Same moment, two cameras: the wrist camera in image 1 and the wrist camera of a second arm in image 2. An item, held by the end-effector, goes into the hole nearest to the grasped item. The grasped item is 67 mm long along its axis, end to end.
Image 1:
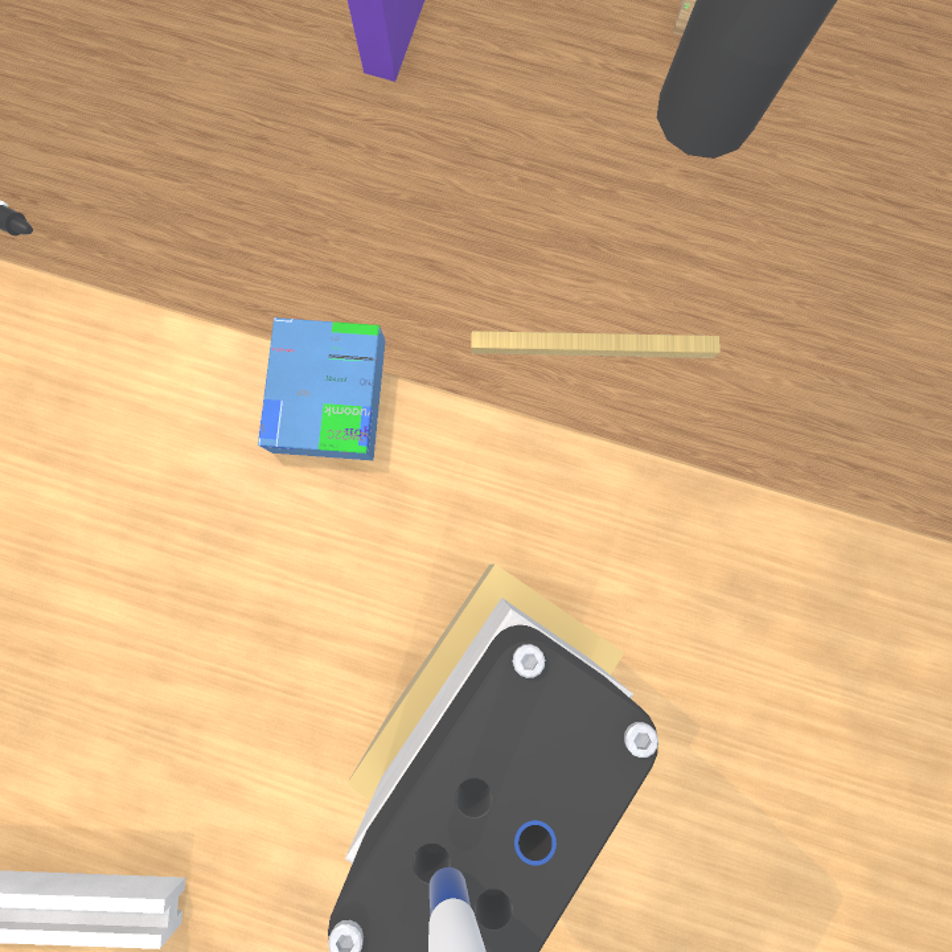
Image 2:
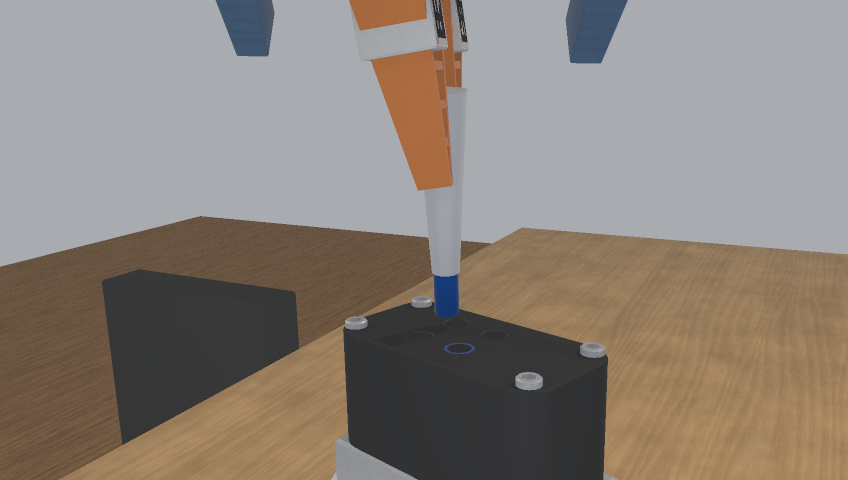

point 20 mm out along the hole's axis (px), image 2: (455, 260)

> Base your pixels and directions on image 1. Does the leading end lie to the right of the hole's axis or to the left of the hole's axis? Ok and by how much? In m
0.004 m right

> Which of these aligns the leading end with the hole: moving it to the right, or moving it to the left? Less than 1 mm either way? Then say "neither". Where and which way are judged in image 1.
left
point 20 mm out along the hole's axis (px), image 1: (423, 917)
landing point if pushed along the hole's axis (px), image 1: (448, 875)
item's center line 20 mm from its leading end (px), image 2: (445, 250)

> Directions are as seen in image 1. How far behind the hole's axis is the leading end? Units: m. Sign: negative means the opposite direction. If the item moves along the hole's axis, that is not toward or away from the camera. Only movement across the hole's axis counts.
+0.002

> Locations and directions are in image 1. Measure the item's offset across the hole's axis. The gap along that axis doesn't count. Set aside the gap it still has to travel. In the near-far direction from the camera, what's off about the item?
It's too far from the camera.
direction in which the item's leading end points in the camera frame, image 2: [0.03, 0.94, 0.34]
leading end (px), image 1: (447, 886)
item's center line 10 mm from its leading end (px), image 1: (451, 913)
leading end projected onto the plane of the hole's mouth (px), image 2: (447, 326)
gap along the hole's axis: 0.004 m
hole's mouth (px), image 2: (456, 322)

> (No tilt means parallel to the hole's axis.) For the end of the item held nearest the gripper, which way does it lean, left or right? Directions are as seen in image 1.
right
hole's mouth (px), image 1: (431, 863)
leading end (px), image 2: (446, 312)
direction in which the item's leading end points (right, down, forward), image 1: [-0.11, 0.15, 0.98]
